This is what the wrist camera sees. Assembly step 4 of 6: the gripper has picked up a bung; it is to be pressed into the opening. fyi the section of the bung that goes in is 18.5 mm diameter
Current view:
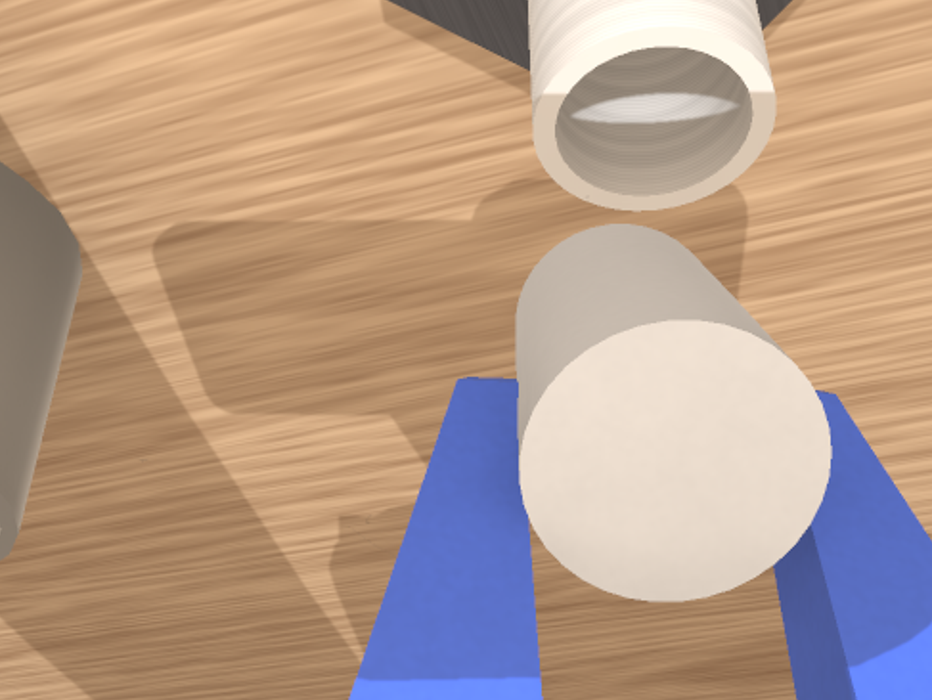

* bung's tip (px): [615, 321]
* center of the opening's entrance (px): [652, 126]
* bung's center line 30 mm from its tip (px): [673, 465]
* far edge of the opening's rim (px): [658, 194]
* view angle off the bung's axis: 19.2°
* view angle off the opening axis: 42.3°
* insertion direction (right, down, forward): [0.03, -0.81, 0.58]
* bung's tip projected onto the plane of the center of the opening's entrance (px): [598, 124]
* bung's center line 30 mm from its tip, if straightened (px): [642, 644]
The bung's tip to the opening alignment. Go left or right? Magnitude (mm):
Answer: right, 5.1 mm
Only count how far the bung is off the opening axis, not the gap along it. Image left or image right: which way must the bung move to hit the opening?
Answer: Image right
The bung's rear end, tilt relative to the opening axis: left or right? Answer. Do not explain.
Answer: right
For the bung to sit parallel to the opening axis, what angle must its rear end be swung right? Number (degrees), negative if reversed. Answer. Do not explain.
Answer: -6.4
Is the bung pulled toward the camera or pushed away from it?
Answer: pulled
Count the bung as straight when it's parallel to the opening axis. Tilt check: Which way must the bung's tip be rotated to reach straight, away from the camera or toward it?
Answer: The tip must be rotated 32.2° toward the camera.
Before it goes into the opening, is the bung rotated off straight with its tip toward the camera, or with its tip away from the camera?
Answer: It's rotated with its tip away from the camera.
